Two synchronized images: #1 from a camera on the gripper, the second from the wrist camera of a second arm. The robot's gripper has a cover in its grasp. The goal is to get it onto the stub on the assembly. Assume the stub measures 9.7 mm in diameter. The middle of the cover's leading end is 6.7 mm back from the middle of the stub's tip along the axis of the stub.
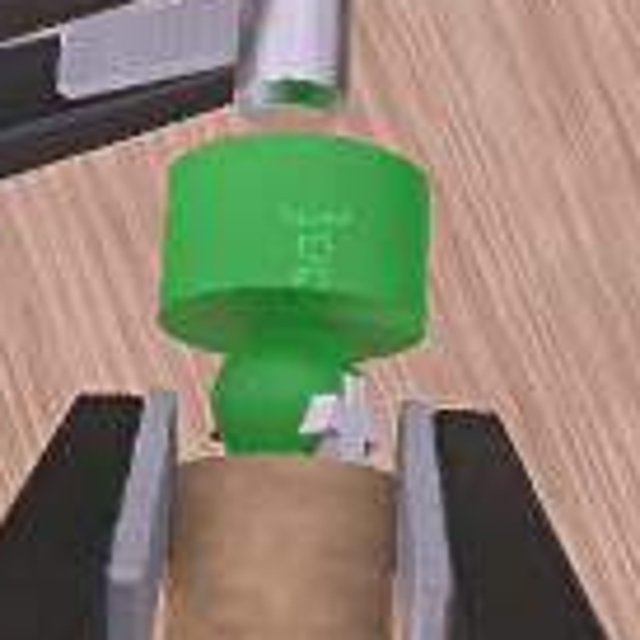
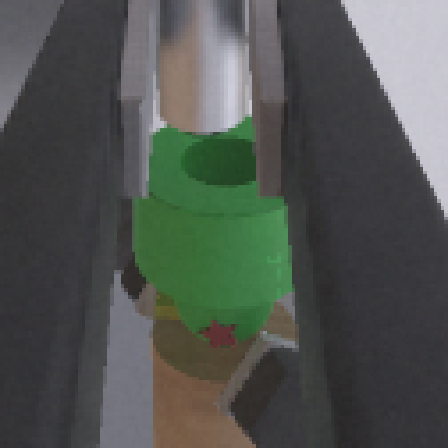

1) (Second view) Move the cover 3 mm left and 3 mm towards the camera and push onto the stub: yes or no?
Yes. It's already straight, so go ahead.

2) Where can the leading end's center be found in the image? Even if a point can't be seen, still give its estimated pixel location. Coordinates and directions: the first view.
(298, 182)

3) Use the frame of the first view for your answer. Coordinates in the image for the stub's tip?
(291, 120)

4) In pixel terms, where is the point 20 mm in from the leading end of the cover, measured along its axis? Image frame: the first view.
(287, 429)

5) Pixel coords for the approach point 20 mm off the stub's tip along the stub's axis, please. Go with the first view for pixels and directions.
(280, 355)

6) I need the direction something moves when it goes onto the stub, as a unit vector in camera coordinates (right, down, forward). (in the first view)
[0.04, -0.96, 0.26]

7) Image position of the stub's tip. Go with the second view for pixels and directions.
(202, 120)

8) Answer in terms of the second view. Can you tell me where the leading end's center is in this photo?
(225, 160)

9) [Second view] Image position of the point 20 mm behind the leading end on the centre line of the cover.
(224, 305)

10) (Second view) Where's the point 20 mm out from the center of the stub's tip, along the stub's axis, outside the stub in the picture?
(202, 272)

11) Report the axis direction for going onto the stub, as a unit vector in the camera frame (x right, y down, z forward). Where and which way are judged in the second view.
[0.00, -0.92, -0.39]

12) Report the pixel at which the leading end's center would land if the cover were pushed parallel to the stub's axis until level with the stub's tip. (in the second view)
(226, 108)

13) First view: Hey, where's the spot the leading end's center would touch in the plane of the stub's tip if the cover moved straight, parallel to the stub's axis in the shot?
(302, 103)

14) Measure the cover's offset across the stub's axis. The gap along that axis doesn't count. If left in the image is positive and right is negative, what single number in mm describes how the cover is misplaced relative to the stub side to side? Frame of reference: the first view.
-1 mm

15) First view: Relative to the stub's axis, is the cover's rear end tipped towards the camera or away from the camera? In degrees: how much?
0°
